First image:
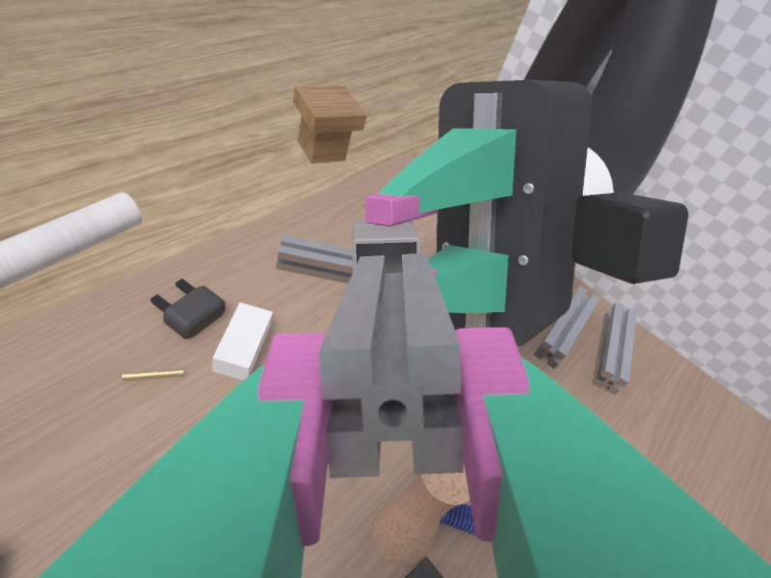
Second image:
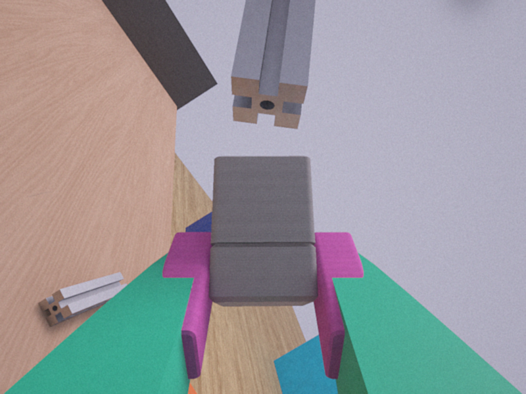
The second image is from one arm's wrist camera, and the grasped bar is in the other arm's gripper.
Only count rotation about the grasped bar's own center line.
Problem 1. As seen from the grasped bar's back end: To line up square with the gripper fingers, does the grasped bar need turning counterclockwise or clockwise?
clockwise
